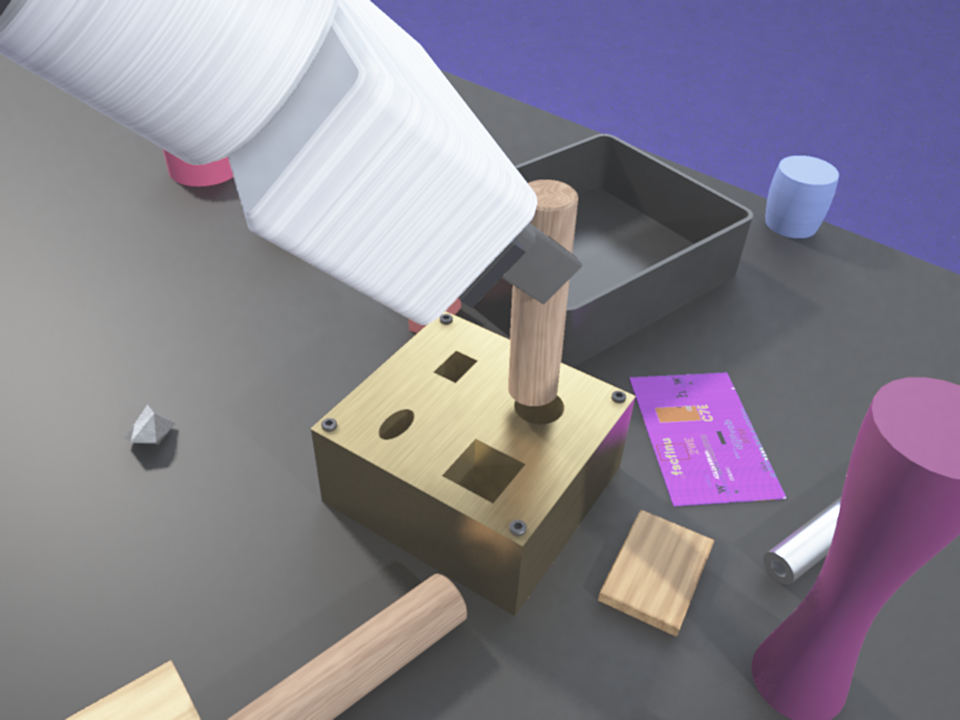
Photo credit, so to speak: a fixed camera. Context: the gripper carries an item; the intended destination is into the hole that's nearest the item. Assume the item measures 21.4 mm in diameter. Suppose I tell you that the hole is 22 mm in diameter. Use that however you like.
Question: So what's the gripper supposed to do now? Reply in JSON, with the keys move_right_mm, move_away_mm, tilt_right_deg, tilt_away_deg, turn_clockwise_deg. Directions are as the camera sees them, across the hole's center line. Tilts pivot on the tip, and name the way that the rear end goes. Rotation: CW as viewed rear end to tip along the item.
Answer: {"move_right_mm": 3.5, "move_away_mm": -0.3, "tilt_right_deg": 1, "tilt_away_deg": -1, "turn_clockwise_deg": 0}
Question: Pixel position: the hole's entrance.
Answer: (539, 406)
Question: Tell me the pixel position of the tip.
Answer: (532, 390)
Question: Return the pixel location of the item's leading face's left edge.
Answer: (510, 388)
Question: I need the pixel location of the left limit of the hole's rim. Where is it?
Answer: (514, 403)
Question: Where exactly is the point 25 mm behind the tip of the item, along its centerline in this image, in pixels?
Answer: (536, 345)
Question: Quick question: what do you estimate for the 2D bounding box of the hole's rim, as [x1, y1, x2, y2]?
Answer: [514, 388, 564, 424]
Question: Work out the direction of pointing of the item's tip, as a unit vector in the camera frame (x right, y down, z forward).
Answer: [-0.02, 0.76, 0.65]
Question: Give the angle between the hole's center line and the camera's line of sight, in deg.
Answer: 45
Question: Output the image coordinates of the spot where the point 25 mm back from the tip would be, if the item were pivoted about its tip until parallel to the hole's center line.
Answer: (537, 346)
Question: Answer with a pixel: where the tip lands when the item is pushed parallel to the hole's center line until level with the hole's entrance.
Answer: (531, 404)
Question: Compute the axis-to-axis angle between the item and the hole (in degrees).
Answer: 2
